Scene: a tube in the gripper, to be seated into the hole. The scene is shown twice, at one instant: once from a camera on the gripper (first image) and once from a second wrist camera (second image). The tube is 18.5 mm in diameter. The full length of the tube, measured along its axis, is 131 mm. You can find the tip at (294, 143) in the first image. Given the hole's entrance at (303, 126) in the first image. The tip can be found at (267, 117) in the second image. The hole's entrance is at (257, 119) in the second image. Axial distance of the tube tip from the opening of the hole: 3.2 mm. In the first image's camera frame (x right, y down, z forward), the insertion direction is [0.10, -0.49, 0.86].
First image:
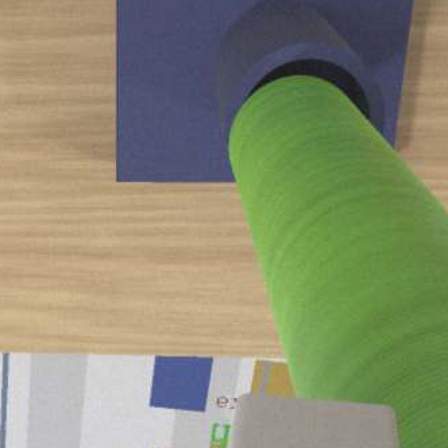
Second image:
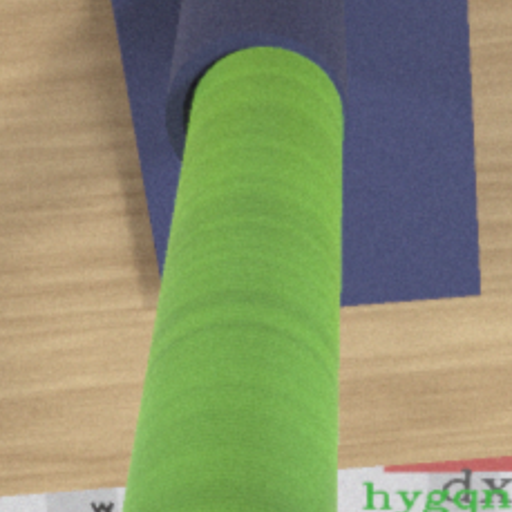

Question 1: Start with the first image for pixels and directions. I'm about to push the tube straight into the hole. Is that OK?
Not yet. Move the tube 1.5 mm to the right and 1.6 mm toward the top of the picture. Then guide it straight in.
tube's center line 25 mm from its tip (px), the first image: (319, 190)
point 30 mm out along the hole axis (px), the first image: (330, 185)
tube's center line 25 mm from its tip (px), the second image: (258, 220)
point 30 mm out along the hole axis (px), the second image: (250, 238)
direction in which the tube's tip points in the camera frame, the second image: [-0.01, -0.60, 0.80]
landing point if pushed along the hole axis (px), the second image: (268, 106)
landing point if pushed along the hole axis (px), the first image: (291, 137)
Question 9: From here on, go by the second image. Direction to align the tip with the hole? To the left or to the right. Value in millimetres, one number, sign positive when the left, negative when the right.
1.3
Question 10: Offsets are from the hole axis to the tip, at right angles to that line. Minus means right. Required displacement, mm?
1.3 mm
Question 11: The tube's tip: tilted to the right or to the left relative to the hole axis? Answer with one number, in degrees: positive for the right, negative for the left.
1
